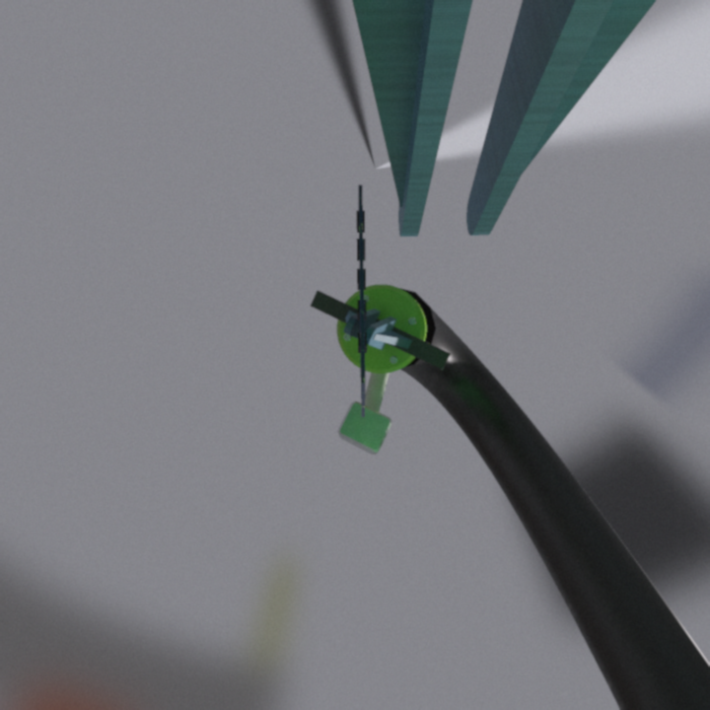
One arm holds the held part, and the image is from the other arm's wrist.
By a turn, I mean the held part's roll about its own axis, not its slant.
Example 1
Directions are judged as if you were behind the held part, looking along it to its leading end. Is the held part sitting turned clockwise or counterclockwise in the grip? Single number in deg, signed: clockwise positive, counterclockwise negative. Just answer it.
27.9

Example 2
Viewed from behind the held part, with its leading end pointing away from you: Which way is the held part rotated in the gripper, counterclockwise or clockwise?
clockwise

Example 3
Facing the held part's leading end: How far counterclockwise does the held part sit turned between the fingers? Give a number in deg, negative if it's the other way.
27.9

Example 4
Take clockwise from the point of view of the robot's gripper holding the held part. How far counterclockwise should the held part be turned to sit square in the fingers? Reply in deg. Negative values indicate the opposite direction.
27.9
